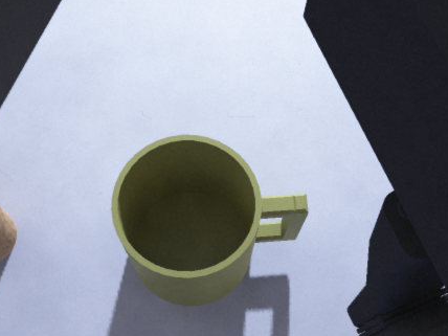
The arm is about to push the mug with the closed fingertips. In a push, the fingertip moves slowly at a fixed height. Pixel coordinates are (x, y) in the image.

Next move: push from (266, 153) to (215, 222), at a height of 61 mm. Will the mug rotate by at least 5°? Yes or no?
Yes
